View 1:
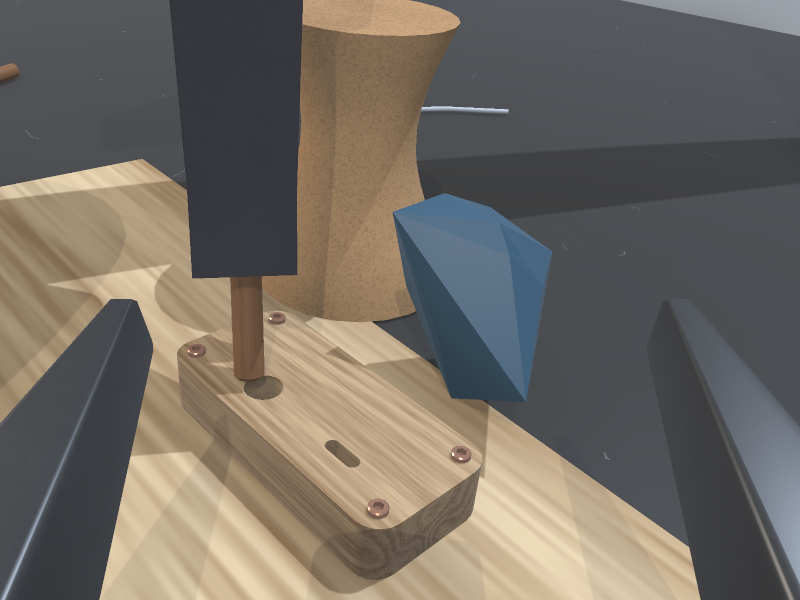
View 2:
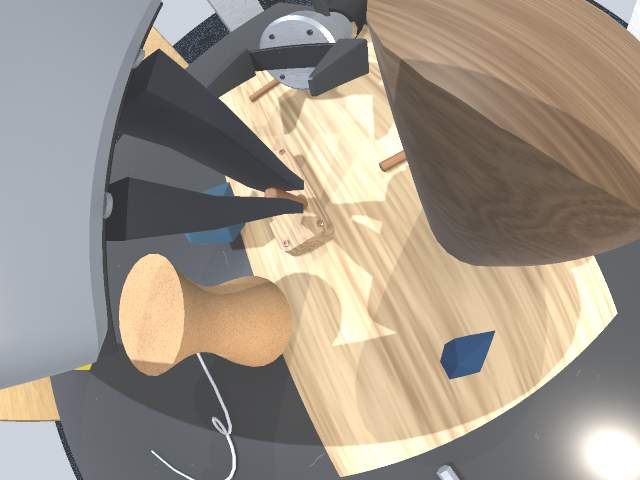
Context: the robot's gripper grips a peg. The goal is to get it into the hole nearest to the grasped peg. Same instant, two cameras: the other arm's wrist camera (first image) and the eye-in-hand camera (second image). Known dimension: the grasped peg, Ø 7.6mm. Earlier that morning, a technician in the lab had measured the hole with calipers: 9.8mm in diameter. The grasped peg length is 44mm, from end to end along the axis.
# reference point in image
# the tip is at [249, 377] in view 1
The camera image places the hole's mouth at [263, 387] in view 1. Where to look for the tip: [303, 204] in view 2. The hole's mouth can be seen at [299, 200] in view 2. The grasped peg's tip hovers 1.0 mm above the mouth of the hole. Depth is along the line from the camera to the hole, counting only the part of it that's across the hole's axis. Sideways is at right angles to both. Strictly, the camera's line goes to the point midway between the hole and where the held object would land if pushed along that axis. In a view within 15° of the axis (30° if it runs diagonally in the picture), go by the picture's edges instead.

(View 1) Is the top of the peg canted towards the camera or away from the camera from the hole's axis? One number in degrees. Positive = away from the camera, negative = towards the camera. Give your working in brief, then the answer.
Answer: If it were straight, the peg would be seen about 52° from end-on
It's seen about 69° from end-on
Its top leans 69 - 52 = 17° away from the camera, so its tip points towards the camera
So: +17

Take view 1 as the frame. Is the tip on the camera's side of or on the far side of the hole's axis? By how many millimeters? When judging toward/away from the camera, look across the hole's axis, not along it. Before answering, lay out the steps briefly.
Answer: View 1: tip at [249, 377], hole at [263, 387]
View 2: tip at [303, 204], hole at [299, 200]
Let g be the gap along the axis, d the offset away from view 1's camera, and s the offset to the right in view 1
s ≈ -3.5 mm
In view 1 it looks 2.7 mm out along the axis: 0.78 g + 0.62 d + 0.01 s = 2.7
In view 2 it looks -3.2 mm out along the axis: 0.57 g - 0.56 d + 0.61 s = -3.2
Solving: g = 1.1 mm, d = 3.0 mm
So: Far side, 3.0 mm

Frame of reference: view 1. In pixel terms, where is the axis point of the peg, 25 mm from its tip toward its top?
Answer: [246, 280]

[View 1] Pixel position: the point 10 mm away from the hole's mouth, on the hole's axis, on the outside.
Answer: [263, 354]

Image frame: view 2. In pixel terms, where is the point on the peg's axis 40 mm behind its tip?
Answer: [273, 194]

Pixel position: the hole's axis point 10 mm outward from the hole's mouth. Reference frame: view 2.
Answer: [293, 194]

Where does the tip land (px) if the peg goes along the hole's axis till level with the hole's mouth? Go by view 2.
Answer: [303, 205]

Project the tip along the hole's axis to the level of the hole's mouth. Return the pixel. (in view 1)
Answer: [249, 380]

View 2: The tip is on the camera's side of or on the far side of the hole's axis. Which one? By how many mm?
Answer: Camera's side, 4.6 mm

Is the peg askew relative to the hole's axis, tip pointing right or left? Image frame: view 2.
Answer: Right

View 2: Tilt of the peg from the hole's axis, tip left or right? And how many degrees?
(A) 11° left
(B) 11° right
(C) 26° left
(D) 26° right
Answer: B
